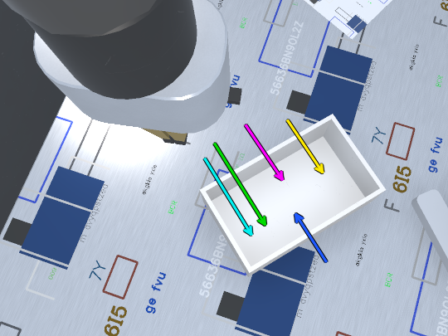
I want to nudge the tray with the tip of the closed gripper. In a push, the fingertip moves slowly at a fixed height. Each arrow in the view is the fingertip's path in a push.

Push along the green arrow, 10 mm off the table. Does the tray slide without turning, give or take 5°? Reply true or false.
false
